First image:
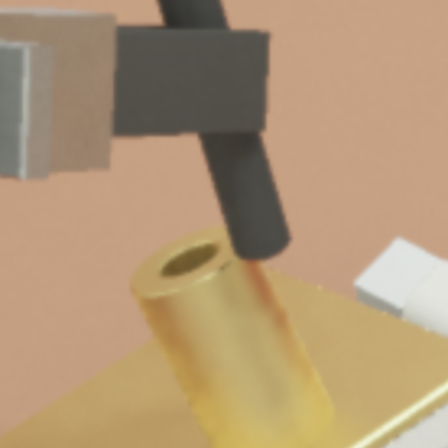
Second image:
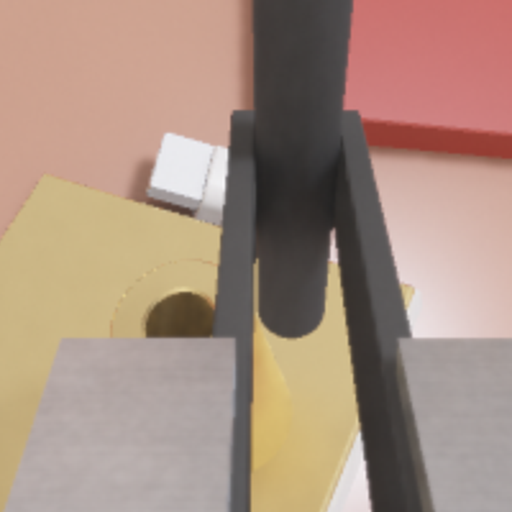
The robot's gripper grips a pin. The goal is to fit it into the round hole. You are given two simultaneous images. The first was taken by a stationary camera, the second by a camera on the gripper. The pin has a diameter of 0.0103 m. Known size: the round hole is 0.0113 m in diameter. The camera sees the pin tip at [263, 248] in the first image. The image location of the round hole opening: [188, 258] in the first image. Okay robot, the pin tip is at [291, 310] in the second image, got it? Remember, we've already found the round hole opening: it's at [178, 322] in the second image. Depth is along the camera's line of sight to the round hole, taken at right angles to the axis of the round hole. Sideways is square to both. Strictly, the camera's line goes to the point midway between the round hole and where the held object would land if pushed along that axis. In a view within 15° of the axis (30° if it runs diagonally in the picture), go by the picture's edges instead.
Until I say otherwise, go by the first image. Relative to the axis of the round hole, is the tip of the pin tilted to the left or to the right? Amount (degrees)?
Left, 8 deg

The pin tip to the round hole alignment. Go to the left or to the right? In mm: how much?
Left, 12.4 mm

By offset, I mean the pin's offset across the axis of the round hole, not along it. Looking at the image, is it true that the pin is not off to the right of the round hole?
No

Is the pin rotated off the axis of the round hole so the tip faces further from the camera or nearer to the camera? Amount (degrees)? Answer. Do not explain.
Further, 8 deg

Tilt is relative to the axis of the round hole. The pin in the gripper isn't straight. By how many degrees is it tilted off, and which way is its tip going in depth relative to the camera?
8°, tip away from the camera

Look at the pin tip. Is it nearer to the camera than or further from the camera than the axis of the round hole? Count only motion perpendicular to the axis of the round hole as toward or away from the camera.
Nearer

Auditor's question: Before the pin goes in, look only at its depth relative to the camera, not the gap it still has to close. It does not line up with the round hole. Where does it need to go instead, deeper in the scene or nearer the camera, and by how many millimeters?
Deeper in the scene, 13.1 mm
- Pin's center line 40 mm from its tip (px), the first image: [202, 45]
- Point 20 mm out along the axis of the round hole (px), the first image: [140, 161]
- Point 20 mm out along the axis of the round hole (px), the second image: [141, 258]
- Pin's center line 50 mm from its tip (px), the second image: [298, 102]
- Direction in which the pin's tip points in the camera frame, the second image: [0.01, 0.63, 0.77]
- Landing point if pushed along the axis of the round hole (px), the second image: [292, 313]
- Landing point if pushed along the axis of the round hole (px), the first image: [265, 252]

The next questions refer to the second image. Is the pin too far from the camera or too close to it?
Too close to the camera, by 7.5 mm.

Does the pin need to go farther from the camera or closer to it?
Farther from the camera, by 7.5 mm.
